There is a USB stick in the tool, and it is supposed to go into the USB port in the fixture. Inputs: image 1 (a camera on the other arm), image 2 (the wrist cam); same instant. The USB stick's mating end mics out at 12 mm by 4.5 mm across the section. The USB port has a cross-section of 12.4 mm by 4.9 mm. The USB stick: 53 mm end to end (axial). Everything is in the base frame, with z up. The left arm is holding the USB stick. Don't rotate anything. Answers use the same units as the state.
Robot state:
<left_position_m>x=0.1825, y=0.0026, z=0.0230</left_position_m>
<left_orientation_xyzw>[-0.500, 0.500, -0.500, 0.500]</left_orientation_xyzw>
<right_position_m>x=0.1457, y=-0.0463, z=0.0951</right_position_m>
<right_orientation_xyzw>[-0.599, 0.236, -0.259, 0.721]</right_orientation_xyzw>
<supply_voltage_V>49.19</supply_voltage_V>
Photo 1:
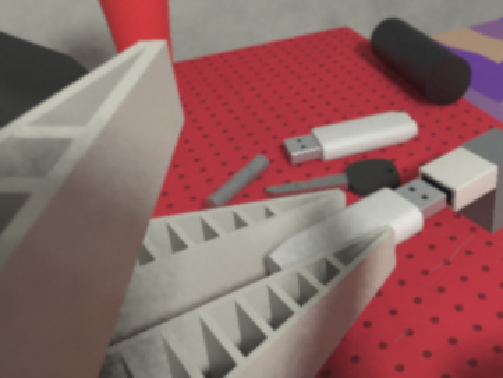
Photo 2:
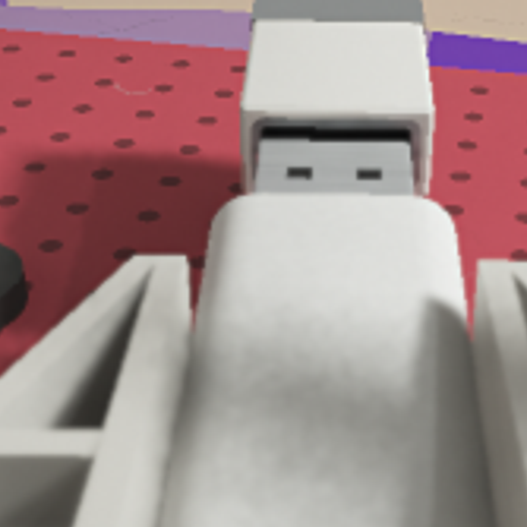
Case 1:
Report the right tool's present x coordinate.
0.1457 m
